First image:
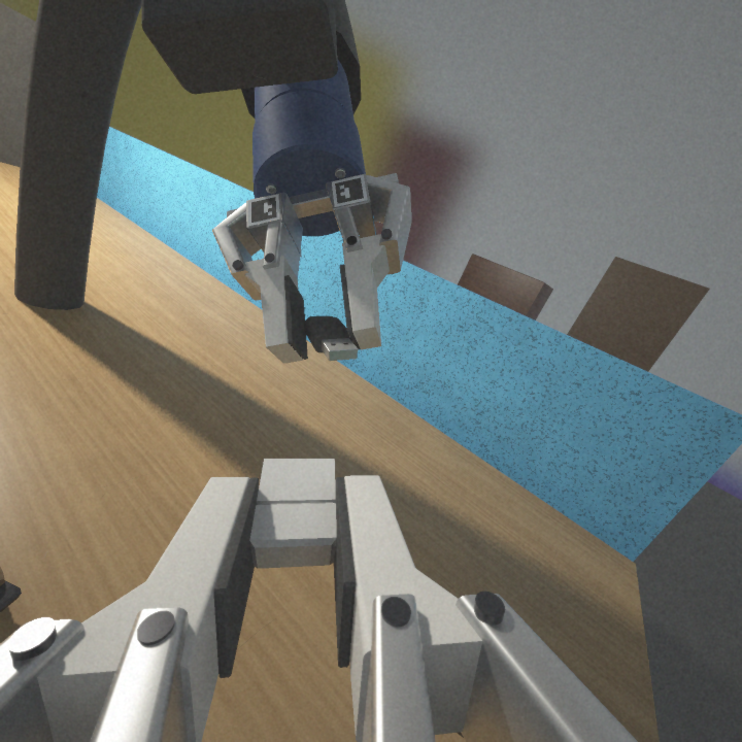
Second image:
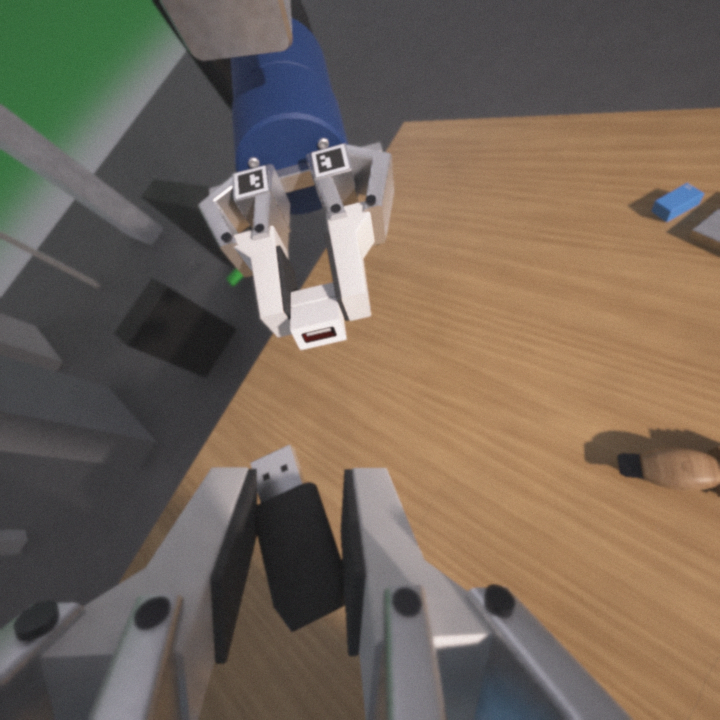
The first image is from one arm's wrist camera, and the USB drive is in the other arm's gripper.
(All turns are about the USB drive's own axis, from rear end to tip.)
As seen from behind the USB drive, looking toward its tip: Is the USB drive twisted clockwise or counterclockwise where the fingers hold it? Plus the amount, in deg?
Counterclockwise, 17°
